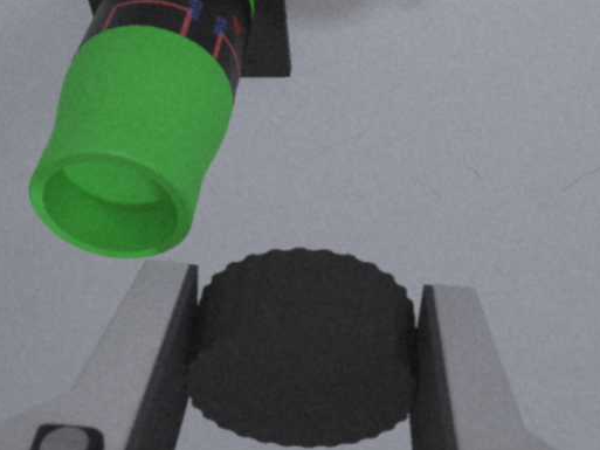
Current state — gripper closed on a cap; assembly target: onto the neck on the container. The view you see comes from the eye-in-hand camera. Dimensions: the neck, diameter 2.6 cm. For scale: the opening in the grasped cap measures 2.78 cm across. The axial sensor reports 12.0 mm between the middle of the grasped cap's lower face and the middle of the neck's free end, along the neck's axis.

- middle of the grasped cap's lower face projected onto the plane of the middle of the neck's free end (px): (312, 254)

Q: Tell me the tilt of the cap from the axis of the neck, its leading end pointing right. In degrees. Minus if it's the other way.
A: -0.8
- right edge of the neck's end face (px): (188, 224)
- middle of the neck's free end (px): (110, 209)
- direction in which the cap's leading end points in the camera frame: [0.03, -0.66, 0.75]

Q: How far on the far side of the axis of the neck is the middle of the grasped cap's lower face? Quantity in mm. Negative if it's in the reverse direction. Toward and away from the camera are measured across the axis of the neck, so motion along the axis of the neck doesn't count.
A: +1.8

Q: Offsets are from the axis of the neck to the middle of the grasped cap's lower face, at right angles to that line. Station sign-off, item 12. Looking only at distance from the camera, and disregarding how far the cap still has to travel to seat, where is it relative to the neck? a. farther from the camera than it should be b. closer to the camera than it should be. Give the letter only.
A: a
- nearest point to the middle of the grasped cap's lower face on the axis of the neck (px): (89, 270)
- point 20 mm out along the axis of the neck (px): (72, 316)
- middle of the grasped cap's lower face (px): (306, 316)
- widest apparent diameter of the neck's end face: 161 px
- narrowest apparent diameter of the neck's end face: 100 px
